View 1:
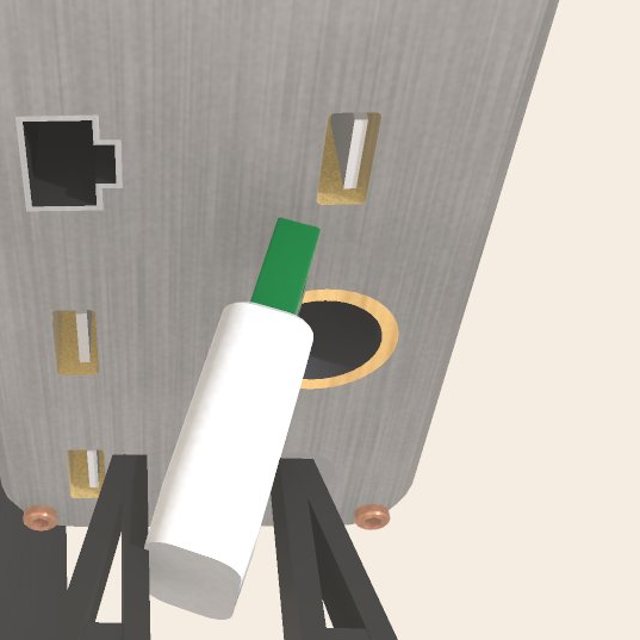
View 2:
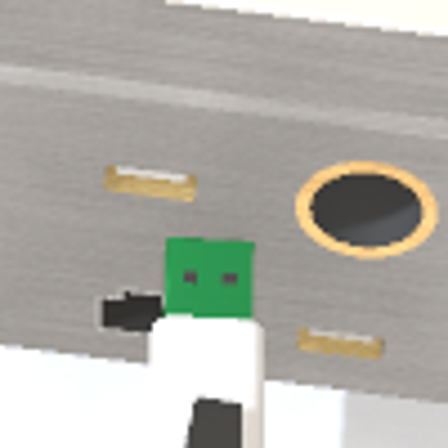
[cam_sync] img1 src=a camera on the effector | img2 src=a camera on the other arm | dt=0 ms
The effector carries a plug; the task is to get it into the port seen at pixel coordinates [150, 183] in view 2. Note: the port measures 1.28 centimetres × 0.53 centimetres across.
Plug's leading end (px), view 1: (292, 255)
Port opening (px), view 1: (347, 160)
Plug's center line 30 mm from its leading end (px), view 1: (214, 504)
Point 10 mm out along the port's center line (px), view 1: (361, 228)
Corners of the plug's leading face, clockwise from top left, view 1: (278, 215), (321, 226), (305, 292), (265, 281)
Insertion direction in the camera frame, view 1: [0.02, -0.72, 0.70]
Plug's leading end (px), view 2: (209, 244)
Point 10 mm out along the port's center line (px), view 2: (140, 238)
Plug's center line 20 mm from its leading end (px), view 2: (206, 386)
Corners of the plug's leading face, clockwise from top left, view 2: (167, 235), (254, 240), (250, 252), (164, 247)
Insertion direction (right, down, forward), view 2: [0.11, -0.67, 0.73]
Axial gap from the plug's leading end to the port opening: 4.9 mm
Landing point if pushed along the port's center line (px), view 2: (213, 217)
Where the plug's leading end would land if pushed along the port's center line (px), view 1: (287, 223)
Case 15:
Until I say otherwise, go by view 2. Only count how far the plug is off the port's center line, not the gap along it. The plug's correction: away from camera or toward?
Toward the camera.
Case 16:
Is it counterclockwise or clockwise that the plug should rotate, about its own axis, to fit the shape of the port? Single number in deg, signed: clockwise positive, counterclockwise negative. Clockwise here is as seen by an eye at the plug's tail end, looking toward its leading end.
-3
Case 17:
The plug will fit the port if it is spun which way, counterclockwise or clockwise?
counterclockwise
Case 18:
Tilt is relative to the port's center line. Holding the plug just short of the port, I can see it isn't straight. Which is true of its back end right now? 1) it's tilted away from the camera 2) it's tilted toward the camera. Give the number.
1
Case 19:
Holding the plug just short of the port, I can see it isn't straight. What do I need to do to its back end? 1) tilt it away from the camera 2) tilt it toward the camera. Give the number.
2
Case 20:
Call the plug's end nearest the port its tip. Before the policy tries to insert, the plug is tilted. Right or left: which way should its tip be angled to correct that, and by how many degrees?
Right, 7 degrees
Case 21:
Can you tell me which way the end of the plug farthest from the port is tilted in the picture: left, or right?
Right
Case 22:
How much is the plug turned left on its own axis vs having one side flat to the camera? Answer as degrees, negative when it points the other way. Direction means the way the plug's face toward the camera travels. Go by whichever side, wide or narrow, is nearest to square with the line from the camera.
-5
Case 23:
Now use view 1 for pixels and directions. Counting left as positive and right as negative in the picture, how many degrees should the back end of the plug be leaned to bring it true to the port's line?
-20°
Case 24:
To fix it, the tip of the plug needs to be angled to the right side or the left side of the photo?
It needs to be angled to the left side.
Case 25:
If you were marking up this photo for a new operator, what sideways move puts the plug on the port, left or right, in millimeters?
Right, 7.3 mm
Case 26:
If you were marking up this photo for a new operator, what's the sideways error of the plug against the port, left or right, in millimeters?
Left, 7.3 mm
